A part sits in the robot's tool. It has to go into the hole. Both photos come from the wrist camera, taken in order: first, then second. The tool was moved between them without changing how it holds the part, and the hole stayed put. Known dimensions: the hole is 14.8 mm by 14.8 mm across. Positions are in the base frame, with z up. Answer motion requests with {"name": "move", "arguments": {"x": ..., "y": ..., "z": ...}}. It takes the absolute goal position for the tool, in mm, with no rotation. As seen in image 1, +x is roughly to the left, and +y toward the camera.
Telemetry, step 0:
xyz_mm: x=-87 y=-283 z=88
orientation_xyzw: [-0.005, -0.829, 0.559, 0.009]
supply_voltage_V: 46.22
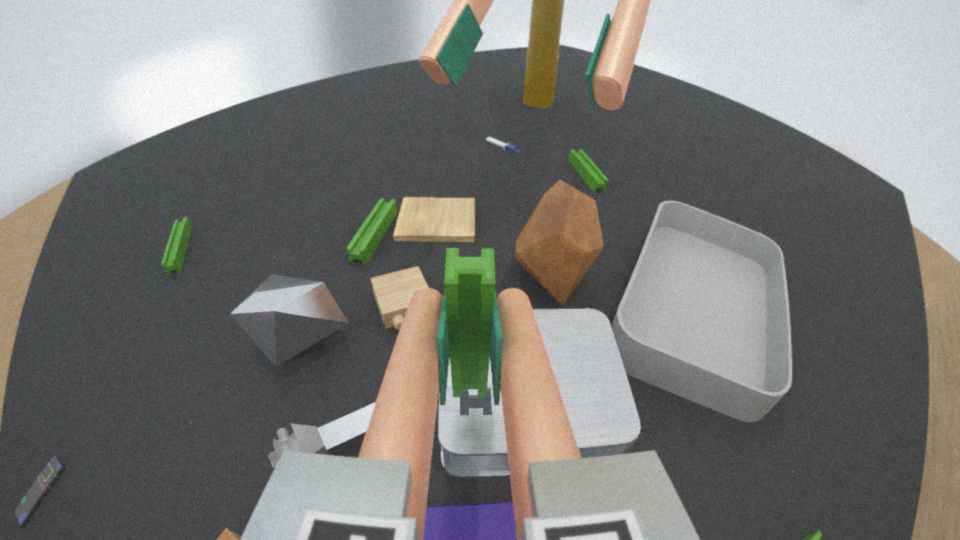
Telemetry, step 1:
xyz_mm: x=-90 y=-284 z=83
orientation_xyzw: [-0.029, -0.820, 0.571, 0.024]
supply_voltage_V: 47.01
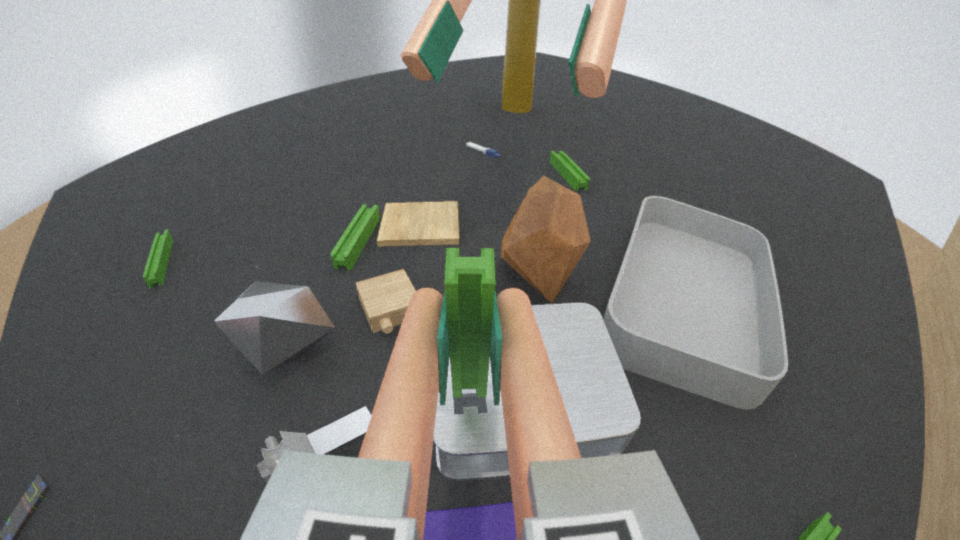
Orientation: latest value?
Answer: [-0.029, -0.820, 0.571, 0.024]
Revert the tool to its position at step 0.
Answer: {"name": "move", "arguments": {"x": -87, "y": -283, "z": 88}}
